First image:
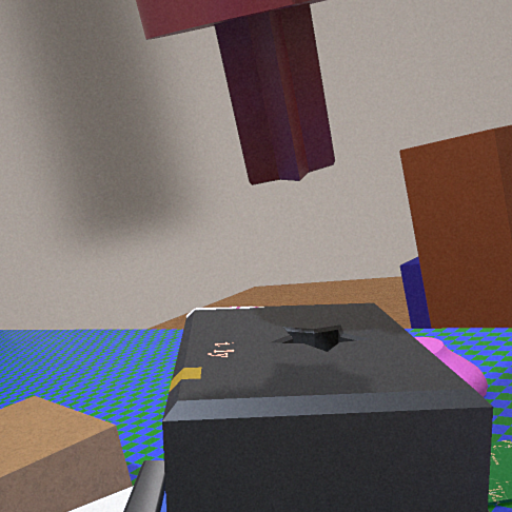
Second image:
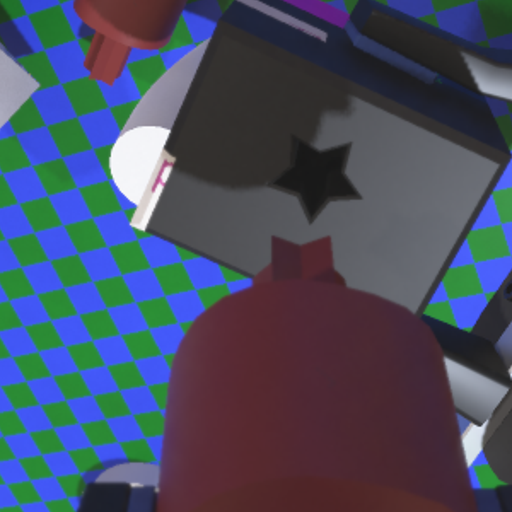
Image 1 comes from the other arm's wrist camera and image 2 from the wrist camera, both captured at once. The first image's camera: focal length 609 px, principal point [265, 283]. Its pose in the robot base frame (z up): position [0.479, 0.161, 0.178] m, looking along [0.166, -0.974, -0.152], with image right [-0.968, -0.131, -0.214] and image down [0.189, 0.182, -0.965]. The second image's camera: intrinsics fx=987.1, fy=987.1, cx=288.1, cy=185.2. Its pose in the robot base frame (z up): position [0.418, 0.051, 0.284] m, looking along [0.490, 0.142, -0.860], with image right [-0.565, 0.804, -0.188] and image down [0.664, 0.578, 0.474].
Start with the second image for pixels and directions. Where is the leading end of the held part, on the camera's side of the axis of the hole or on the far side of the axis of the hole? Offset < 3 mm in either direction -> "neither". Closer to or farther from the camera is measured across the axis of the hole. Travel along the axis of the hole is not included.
far side
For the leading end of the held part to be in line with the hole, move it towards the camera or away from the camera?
towards
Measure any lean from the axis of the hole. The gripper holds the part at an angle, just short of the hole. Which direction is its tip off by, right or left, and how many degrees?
Left, 7.4 degrees
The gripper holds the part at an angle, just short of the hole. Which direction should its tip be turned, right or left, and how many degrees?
Right, 7.4 degrees
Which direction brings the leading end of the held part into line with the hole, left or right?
right
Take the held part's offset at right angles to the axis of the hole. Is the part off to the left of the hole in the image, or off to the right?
It's off to the left.
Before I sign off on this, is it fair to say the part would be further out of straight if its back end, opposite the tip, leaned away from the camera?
Yes
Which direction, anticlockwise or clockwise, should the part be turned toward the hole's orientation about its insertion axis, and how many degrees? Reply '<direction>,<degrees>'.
clockwise,4.5
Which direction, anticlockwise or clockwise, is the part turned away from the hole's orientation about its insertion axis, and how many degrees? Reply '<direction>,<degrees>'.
anticlockwise,4.5
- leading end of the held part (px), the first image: [290, 172]
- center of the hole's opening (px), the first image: [318, 336]
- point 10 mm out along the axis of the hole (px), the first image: [318, 269]
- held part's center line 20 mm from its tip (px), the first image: [260, 18]
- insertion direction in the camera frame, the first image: [0.02, 0.98, 0.18]
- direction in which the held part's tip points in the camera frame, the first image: [0.20, 0.90, 0.38]
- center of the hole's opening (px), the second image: [316, 177]
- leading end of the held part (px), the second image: [299, 265]
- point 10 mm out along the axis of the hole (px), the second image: [313, 200]
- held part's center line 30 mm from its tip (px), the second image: [309, 449]
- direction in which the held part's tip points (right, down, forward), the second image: [-0.03, -0.57, 0.82]
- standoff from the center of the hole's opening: 23.7 mm
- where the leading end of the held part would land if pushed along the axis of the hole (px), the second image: [308, 201]
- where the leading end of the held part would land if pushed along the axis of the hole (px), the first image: [291, 338]
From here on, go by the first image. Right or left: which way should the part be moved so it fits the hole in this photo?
right
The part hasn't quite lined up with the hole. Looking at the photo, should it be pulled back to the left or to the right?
It should be pulled back to the right.
